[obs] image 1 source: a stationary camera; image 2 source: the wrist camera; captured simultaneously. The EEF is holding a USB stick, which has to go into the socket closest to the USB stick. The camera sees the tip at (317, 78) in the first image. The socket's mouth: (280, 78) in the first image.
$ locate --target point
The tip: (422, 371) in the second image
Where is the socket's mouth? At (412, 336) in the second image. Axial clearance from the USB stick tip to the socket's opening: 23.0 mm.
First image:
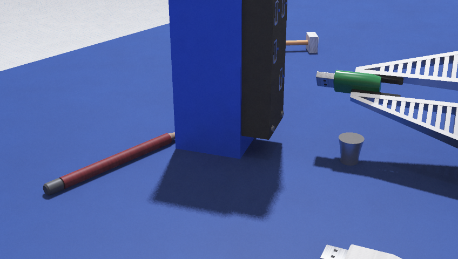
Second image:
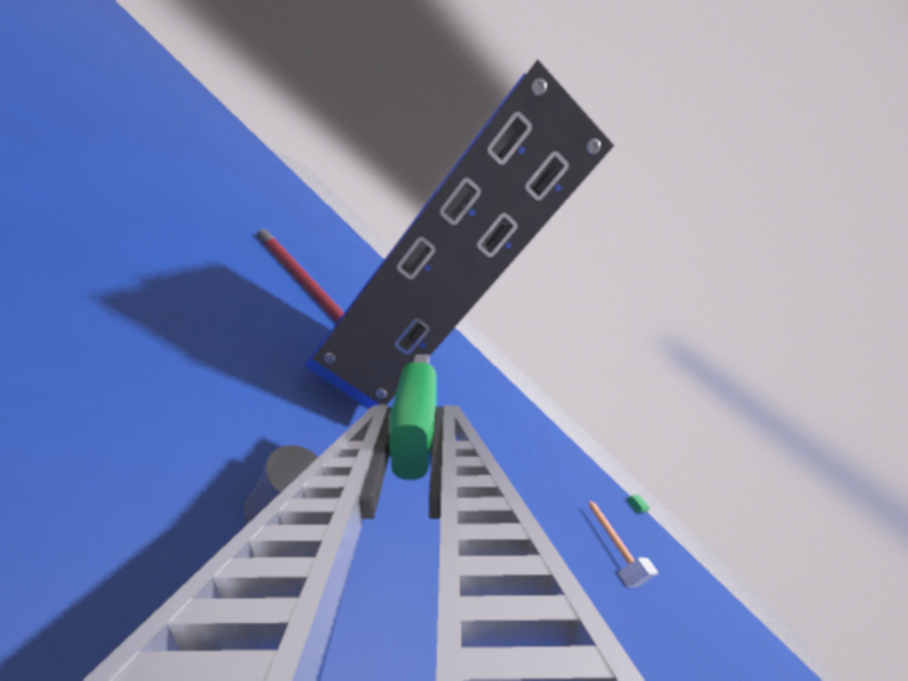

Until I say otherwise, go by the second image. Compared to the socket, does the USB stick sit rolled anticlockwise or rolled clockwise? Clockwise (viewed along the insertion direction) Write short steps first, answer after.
Across its tip, its midline runs from (415, 371) to (429, 371)
Matched to the socket, that would run from (417, 367) to (427, 375)
So it's rolled about 39° anticlockwise
=> Anticlockwise
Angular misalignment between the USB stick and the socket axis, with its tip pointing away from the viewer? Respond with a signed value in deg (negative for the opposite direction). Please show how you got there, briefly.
If it were straight, the USB stick would be seen about 26° from end-on
It's seen about 26° from end-on
Its tail end leans 26 - 26 = 0°
=> 0
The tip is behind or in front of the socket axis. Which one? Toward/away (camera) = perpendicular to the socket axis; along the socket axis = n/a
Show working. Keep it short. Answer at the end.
The second image: tip at (422, 371), socket at (412, 336)
The first image: tip at (317, 78), socket at (280, 78)
Let g be the gap along the axis, d the offset away from the second image's camera, and s the offset to the right in the second image
s ≈ 6.3 mm
In the second image it looks 10.0 mm out along the axis: 0.35 g + 0.94 d - 0.06 s = 10.0
In the first image it looks 23.8 mm out along the axis: 0.98 g + 0.16 d + 0.15 s = 23.8
Solving: g = 22.9 mm, d = 2.5 mm
=> Behind
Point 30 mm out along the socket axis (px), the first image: (325, 84)
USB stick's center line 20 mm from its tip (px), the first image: (347, 82)
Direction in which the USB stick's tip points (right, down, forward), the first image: [-0.95, -0.14, 0.29]
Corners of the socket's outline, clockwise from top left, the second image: (416, 320), (427, 328), (407, 351), (397, 344)
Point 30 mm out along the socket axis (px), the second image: (402, 369)
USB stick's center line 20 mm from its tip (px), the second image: (417, 402)
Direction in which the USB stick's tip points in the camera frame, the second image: [-0.02, -0.34, 0.94]
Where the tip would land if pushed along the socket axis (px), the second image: (426, 346)
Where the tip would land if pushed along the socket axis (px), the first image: (283, 74)
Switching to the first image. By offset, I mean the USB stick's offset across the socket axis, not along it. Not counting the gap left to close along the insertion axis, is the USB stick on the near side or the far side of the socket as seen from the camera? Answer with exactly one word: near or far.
far
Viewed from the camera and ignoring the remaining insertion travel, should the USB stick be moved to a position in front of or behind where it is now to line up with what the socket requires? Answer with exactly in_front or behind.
in_front
